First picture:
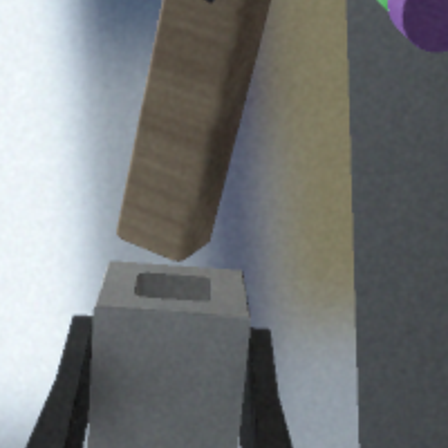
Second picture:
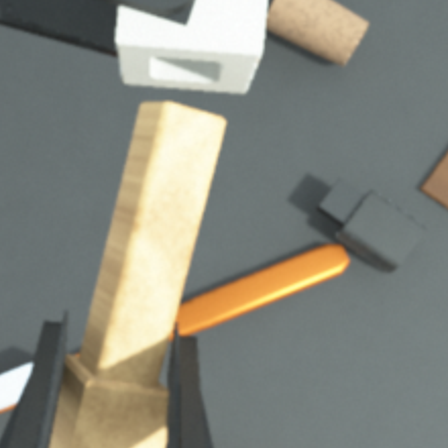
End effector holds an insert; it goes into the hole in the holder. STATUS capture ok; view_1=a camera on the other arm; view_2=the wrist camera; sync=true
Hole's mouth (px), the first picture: (174, 286)
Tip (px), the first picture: (163, 239)
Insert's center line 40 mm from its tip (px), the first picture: (211, 28)
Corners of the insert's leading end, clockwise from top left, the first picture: (115, 236), (148, 217), (209, 241), (178, 263)
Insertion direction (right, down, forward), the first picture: [-0.06, 0.95, 0.30]
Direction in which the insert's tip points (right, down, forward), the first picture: [-0.20, 0.88, 0.44]
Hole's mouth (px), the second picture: (185, 70)
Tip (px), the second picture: (182, 110)
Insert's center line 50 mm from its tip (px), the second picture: (124, 342)
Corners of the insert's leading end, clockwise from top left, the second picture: (141, 102), (166, 101), (226, 118), (198, 118)
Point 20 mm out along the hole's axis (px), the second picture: (176, 165)
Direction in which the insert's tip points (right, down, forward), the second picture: [0.24, -0.96, -0.13]
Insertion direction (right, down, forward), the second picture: [0.10, -0.99, 0.03]
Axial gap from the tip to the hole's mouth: 9.1 mm
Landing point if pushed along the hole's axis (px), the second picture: (187, 66)
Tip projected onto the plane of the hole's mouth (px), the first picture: (160, 285)

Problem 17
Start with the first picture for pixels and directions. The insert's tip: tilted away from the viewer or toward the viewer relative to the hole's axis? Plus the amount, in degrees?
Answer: Away, 9 deg

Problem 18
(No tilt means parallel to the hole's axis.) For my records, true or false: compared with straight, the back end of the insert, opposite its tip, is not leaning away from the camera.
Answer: True

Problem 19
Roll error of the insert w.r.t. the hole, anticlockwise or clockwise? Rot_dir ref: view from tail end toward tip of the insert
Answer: Clockwise

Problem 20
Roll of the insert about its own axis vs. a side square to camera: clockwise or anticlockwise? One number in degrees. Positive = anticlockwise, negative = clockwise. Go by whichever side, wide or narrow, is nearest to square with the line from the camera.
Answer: -22

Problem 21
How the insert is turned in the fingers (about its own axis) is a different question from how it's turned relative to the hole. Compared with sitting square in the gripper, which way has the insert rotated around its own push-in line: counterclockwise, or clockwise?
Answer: It has rotated clockwise, by 21 degrees.

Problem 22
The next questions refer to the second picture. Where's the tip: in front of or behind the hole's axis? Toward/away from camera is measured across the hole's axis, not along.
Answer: In front

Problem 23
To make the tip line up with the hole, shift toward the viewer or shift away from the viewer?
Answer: Away
